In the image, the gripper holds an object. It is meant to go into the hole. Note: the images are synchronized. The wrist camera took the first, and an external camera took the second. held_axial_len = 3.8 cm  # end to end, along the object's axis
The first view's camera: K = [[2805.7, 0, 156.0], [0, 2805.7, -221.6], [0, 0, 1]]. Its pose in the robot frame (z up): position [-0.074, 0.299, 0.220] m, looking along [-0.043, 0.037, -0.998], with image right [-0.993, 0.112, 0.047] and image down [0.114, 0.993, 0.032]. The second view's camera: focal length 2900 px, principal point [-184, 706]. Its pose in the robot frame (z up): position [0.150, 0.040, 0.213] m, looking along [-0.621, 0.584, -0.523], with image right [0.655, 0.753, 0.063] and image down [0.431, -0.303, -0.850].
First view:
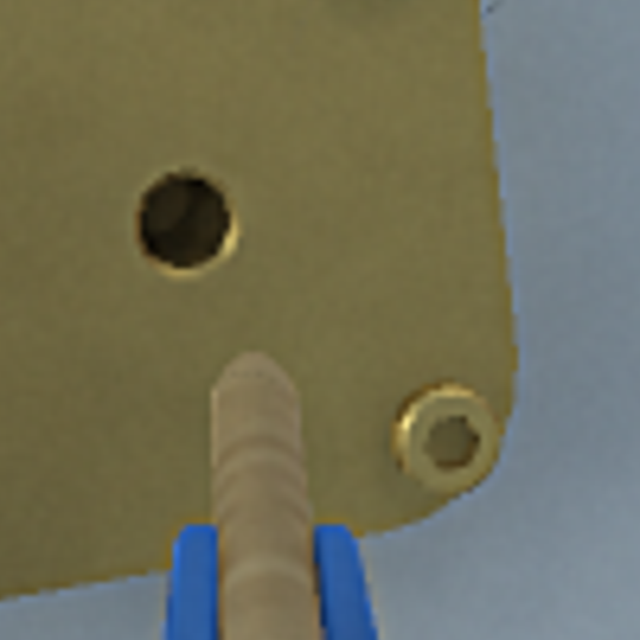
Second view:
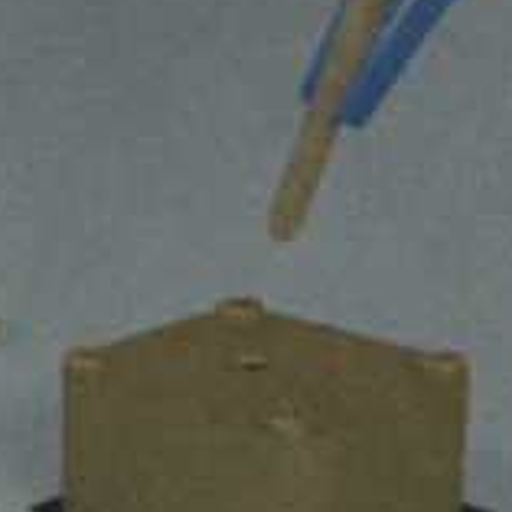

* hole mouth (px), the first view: [187, 224]
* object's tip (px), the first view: [252, 378]
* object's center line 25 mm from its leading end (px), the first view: [270, 627]
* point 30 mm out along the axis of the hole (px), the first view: [306, 324]
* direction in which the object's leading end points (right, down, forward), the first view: [0.00, -0.26, 0.96]
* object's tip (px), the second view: [279, 236]
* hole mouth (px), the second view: [245, 364]
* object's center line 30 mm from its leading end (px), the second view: [357, 25]
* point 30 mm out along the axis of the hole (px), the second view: [251, 150]
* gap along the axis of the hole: 17.0 mm
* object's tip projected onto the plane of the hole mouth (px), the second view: [275, 355]
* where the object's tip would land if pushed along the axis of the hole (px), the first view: [190, 316]
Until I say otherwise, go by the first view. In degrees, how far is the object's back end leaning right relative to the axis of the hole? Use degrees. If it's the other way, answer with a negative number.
-10.8
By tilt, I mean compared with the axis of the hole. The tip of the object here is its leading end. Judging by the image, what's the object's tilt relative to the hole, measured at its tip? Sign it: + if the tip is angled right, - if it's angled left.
10.8°
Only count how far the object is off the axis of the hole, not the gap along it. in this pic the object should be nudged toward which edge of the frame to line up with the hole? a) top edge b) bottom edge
a
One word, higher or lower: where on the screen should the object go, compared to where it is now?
higher
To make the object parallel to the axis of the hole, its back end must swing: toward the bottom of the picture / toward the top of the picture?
up
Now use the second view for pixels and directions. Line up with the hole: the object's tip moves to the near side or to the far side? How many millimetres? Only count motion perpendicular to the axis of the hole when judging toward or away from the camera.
near side, 4.0 mm
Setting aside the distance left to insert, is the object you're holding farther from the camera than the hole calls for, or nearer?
Farther
